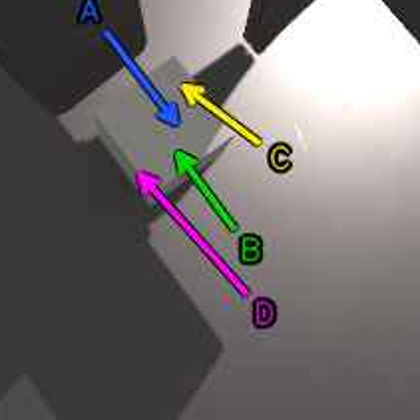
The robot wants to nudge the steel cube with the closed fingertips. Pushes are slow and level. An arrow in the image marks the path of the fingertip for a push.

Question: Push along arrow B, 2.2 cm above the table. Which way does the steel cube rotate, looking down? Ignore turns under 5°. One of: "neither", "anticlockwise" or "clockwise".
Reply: neither
